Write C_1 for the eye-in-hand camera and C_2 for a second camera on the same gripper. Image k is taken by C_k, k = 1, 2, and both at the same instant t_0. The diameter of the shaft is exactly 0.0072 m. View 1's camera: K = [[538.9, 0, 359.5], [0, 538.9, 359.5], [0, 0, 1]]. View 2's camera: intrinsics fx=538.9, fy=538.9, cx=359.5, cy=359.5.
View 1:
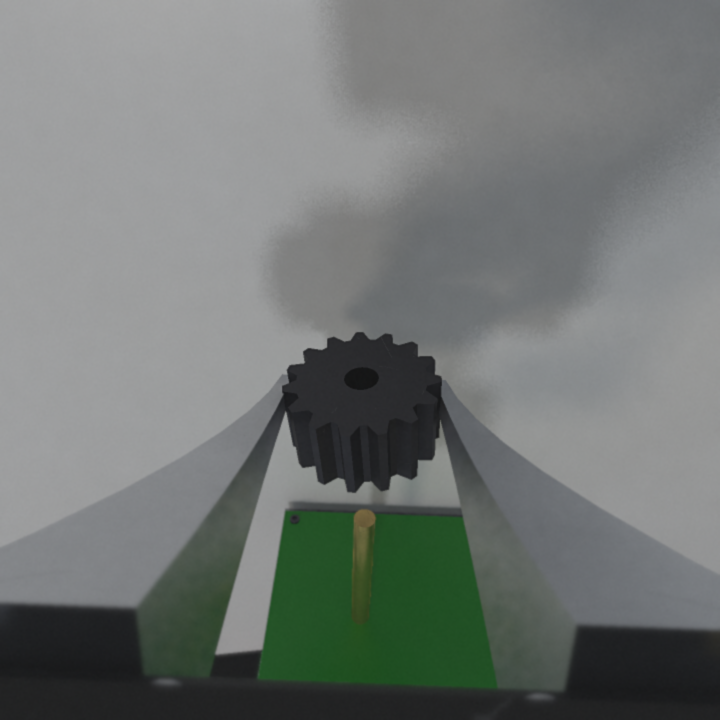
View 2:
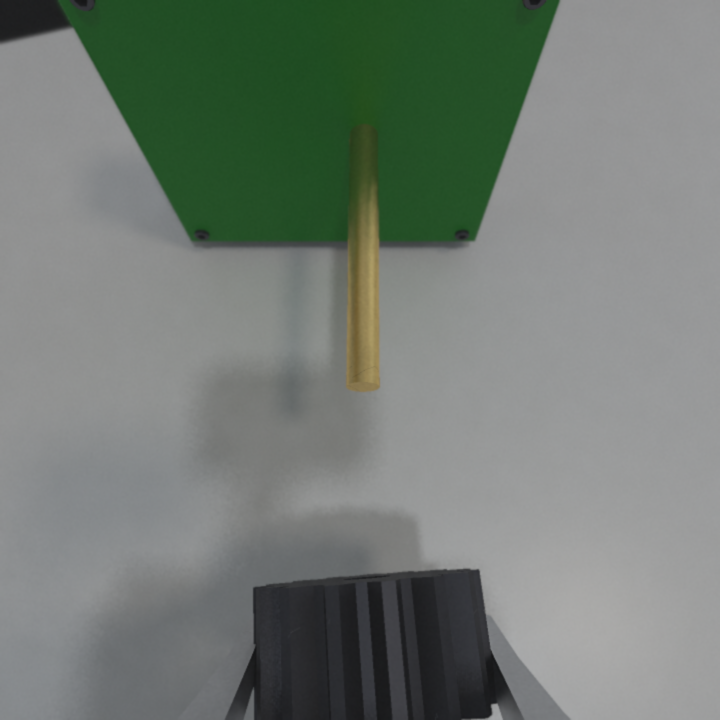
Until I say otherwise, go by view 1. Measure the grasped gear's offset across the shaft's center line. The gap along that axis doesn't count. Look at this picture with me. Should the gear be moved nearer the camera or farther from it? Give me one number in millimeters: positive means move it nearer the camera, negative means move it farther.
+3 mm
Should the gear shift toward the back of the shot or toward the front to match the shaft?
Toward the front
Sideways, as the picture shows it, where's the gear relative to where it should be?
Too far left
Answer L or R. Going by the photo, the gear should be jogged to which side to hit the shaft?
R
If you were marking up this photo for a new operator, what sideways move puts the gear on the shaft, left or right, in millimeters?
Right, 1 mm
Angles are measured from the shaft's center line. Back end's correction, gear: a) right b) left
a
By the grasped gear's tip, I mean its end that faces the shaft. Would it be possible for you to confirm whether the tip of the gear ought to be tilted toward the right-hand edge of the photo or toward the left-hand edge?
It ought to be tilted toward the left-hand edge.
